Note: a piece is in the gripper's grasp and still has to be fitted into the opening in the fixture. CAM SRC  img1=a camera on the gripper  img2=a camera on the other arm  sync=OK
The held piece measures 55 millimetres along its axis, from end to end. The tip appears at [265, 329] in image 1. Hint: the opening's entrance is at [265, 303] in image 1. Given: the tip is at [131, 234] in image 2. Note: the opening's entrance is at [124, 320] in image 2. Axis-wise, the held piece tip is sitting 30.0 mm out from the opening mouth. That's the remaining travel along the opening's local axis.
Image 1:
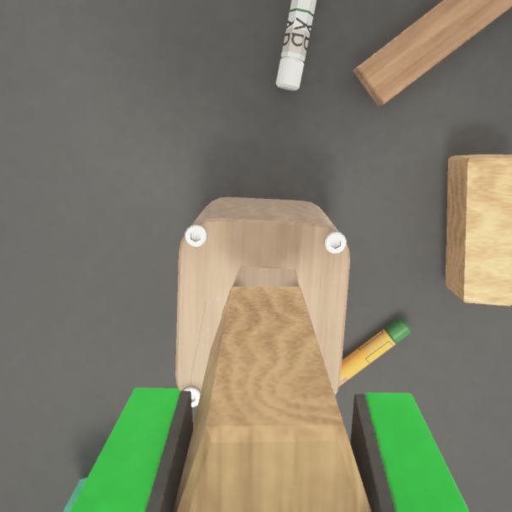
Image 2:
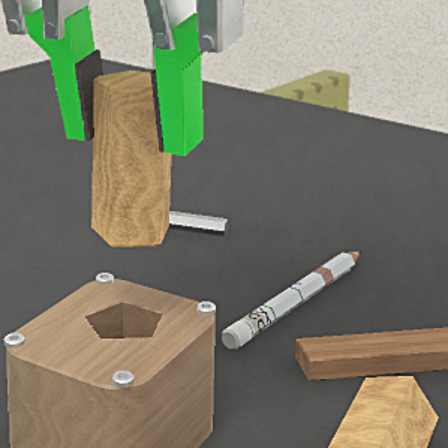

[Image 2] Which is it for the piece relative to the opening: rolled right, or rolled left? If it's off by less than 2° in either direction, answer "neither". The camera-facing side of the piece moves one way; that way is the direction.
right
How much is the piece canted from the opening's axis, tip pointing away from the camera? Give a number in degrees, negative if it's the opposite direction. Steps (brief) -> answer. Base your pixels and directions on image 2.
If it were straight, the piece would be seen about 66° from end-on
It's seen about 67° from end-on
Its tail end leans 67 - 66 = 1° away from the camera, so its tip points toward the camera
=> -1
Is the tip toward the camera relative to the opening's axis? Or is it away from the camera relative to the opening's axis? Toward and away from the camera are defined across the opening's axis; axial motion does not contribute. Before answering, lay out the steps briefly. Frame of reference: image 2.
Image 2: tip at [131, 234], opening at [124, 320]
Image 1: tip at [265, 329], opening at [265, 303]
Let g be the gap along the axis, d the offset away from image 2's camera, and s the offset to the right in image 2
s ≈ 2.6 mm
In image 2 it looks 28.6 mm out along the axis: 0.88 g + 0.48 d = 28.6
In image 1 it looks 6.3 mm out along the axis: 0.38 g - 0.81 d - 0.45 s = 6.3
Solving: g = 29.9 mm, d = 4.8 mm
=> away
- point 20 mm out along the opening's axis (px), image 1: [265, 332]
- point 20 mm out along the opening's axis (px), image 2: [124, 267]
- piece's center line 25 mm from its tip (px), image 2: [133, 165]
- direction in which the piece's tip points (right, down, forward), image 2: [-0.02, 0.96, 0.26]
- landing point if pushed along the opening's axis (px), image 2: [132, 313]
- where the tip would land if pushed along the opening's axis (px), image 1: [265, 286]
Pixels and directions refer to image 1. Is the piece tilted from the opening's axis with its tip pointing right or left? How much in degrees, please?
1° left
